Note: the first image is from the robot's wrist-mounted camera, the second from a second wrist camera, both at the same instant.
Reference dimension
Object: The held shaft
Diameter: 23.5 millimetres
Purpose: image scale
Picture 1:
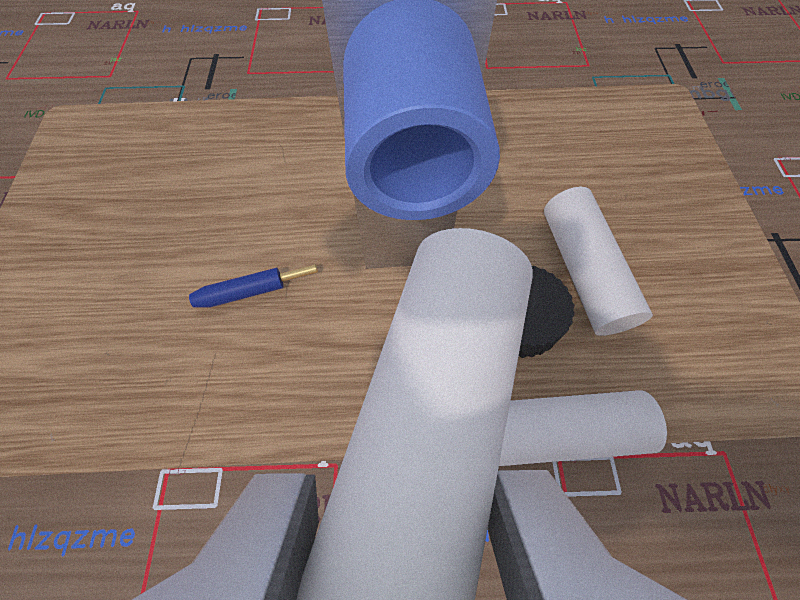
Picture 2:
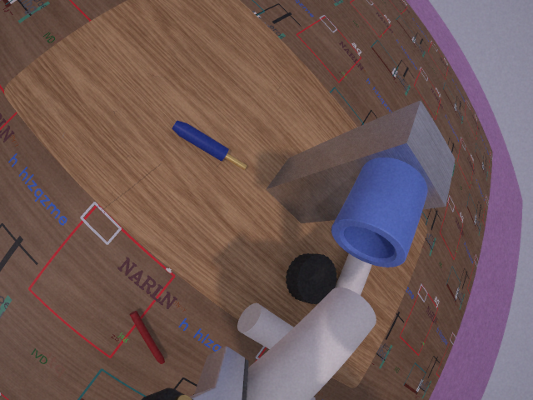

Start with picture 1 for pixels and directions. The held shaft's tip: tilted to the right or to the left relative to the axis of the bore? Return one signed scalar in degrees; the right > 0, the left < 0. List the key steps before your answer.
Tip at [472, 268]
50 mm back along its center line: [400, 540]
If it were straight, that would be at [521, 554]
The difference has a component of 116.5 px to the left
At about 6.77 px/mm, that's 116.5 / 6.77 = 17.2 mm
Its tail end leans asin(17.2 / 50) = 20° that way, so its tip points to the right
Answer: 20
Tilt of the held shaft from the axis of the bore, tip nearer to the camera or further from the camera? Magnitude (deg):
further, 8°
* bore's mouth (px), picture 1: [422, 173]
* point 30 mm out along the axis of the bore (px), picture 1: [436, 286]
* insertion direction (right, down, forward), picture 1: [-0.07, -0.90, 0.43]
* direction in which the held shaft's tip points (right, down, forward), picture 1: [0.29, -0.84, 0.46]
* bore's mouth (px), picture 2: [367, 245]
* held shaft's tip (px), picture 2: [351, 309]
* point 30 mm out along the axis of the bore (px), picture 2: [336, 307]
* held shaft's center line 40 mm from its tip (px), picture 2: [283, 380]
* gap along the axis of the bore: 26.7 mm
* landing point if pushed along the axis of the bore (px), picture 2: [377, 255]
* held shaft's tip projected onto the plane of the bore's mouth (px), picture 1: [455, 168]
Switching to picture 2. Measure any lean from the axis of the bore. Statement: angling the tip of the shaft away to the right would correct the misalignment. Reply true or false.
false
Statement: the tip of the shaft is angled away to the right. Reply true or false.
true
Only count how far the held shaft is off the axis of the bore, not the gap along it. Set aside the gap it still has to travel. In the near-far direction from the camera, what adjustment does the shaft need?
Move it nearer the camera.
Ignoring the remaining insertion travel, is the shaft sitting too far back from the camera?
Yes.
